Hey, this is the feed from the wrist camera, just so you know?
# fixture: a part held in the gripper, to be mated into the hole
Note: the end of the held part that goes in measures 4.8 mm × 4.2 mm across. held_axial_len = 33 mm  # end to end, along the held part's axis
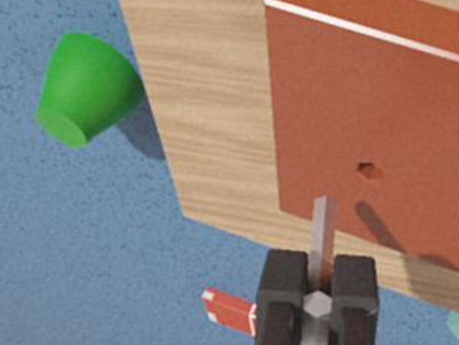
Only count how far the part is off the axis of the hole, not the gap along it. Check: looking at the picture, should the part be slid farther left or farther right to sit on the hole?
Farther right
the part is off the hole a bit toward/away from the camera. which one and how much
away, 1.2 mm
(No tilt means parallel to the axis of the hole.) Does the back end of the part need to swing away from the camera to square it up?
Yes
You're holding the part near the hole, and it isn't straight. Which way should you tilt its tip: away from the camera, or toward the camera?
toward
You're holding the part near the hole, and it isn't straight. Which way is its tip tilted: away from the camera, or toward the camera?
away
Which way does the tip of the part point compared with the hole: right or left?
Left
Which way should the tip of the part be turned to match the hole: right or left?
Right
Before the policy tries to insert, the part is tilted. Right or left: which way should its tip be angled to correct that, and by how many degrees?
Right, 16 degrees
